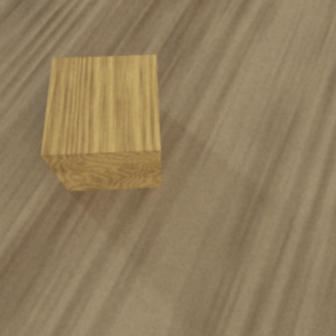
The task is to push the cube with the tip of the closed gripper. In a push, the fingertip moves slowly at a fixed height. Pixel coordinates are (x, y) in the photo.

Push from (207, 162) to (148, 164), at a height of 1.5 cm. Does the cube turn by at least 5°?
Yes
